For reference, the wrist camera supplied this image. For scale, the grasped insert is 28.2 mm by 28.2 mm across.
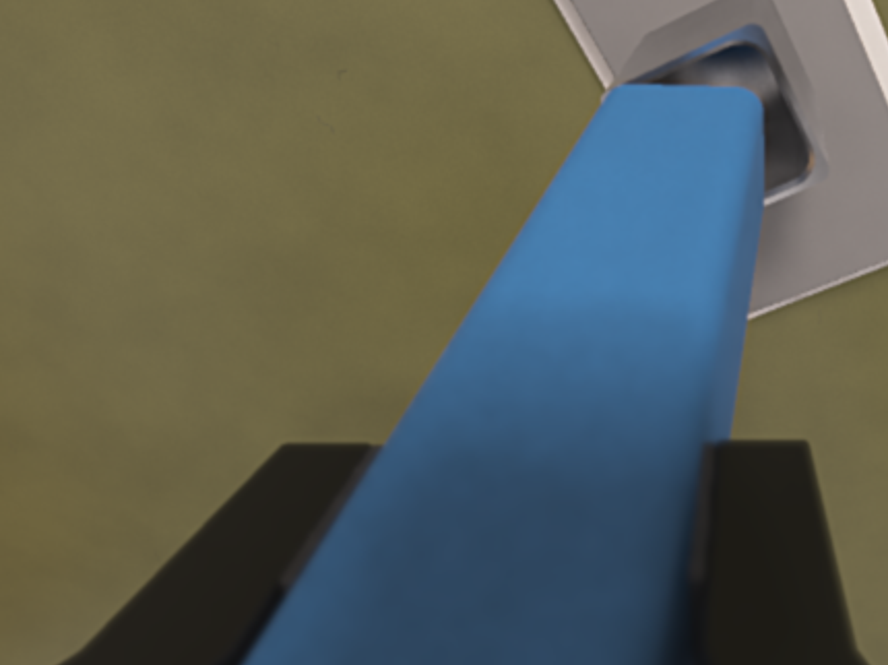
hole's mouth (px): (717, 137)
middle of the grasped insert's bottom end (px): (686, 157)
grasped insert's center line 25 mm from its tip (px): (659, 236)
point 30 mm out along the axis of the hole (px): (704, 205)
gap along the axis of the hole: 9.1 mm
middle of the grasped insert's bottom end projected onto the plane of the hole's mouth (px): (691, 139)
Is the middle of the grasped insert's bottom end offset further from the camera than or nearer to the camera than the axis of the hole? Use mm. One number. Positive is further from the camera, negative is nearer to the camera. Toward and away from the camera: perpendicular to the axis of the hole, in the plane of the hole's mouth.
+1.6
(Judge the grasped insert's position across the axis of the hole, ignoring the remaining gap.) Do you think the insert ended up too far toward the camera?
No
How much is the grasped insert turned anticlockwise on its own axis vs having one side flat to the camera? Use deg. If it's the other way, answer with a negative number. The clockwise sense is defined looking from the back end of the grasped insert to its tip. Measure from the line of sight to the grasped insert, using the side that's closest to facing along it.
+20
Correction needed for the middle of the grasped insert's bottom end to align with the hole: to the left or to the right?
right
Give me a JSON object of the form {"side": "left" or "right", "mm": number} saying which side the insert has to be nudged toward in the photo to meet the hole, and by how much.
{"side": "right", "mm": 4.7}
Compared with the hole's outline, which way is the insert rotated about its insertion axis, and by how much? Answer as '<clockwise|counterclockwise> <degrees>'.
clockwise 25
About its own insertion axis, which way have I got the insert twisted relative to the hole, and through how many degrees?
Clockwise, through 25 degrees.
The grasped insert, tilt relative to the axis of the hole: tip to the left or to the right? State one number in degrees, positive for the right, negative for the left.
+2
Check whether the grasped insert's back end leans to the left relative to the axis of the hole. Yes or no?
yes
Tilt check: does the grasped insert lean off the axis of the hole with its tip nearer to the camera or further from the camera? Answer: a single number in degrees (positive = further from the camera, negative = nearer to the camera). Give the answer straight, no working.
-8
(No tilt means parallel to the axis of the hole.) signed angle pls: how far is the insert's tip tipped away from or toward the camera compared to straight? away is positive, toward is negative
-8°
